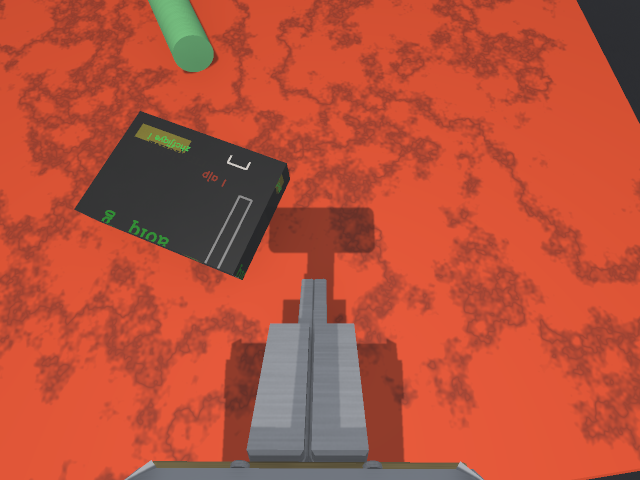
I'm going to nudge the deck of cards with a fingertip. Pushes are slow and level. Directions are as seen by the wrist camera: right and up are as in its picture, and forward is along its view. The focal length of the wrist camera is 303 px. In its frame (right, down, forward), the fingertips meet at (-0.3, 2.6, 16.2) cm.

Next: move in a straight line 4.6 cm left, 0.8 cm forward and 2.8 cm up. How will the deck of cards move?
It slides along with almost no turn.
